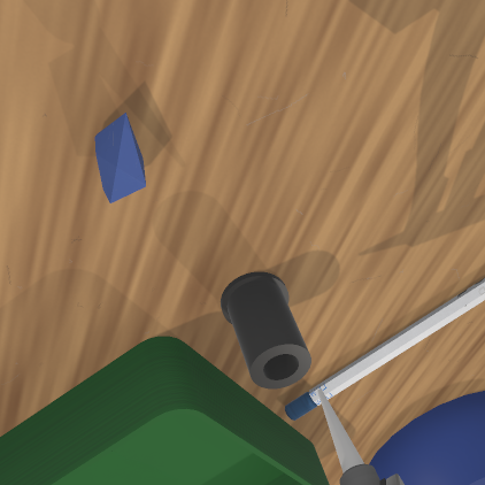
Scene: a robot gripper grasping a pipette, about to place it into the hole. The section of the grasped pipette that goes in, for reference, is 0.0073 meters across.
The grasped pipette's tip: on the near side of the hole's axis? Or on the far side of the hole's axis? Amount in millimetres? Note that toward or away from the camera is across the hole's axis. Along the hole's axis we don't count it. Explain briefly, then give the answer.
Tip at (319, 390), hole at (281, 367)
Gap along the axis ≈ 15.9 mm
Pushed straight in, it lands at (305, 356)
Its miss has a component of 0.9 px to the near side
Scale that way ≈ 1.9 px/mm
Offset = 0.9 / 1.9 = 0.5 mm
=> Near side, 0.5 mm
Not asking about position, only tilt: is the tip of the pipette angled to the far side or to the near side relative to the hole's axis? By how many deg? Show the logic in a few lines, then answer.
If it were straight, the pipette would be seen about 53° from end-on
It's seen about 55° from end-on
Its rear end leans 55 - 53 = 2° to the far side, so its tip points to the near side
=> Near side, 2 deg
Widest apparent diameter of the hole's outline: 37 px
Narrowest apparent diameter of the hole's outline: 24 px
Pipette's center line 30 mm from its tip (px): (352, 464)
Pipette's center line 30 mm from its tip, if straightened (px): (351, 462)
